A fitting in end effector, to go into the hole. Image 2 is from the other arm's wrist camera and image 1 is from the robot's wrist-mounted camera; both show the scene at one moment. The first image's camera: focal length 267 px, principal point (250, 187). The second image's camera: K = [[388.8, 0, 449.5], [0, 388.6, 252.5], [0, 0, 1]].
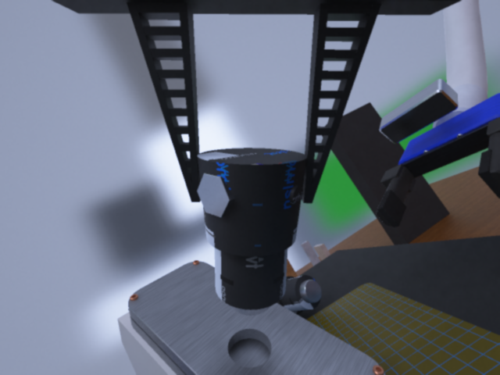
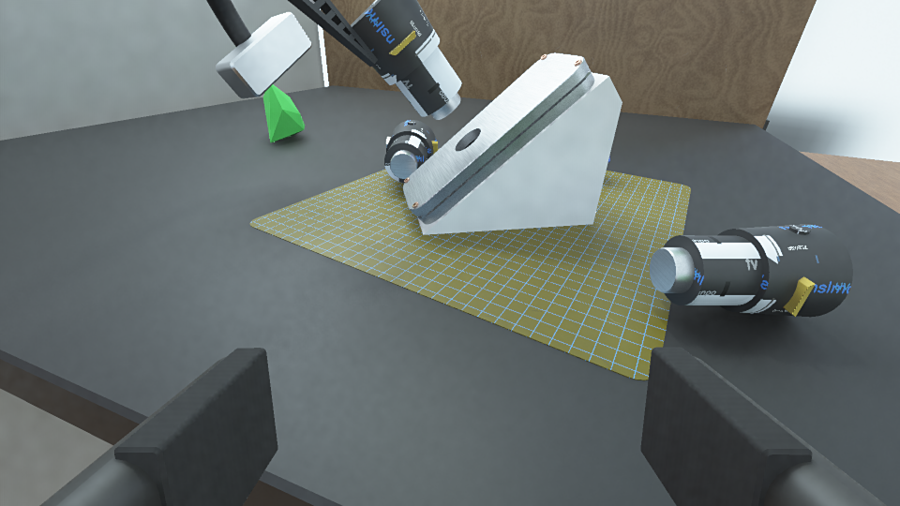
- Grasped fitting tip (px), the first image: (250, 300)
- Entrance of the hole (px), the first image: (249, 346)
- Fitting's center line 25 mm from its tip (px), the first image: (250, 250)
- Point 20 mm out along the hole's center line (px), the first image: (249, 312)
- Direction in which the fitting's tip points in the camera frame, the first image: [-0.01, 0.96, 0.27]
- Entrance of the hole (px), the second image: (467, 139)
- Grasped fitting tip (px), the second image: (447, 108)
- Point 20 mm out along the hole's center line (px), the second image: (448, 115)
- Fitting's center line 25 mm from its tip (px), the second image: (422, 73)
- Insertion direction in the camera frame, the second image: [0.62, 0.60, 0.50]
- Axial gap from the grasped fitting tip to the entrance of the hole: 24 mm
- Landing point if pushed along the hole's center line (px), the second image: (471, 138)
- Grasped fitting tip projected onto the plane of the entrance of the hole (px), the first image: (250, 340)

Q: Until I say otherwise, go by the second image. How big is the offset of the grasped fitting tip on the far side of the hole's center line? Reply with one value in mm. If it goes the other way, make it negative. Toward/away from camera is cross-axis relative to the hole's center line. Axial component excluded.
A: -3

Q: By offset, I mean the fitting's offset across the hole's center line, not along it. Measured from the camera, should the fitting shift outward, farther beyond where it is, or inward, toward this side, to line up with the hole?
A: Outward

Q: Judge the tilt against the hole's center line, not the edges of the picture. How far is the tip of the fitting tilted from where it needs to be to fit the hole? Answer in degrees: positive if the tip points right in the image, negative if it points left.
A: -2°

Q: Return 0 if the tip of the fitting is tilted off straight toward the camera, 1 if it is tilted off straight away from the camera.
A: 1

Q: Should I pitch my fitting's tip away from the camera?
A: No.
